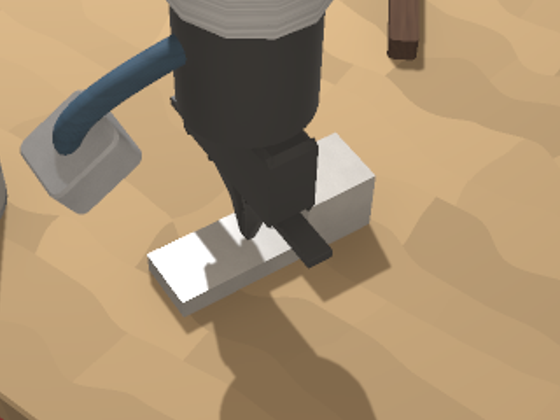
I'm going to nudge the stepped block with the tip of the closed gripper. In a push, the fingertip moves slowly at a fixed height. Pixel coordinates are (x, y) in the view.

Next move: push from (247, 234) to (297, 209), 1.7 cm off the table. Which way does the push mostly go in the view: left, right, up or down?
right

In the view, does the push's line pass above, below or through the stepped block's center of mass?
Through it

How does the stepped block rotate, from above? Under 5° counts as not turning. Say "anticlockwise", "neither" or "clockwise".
neither
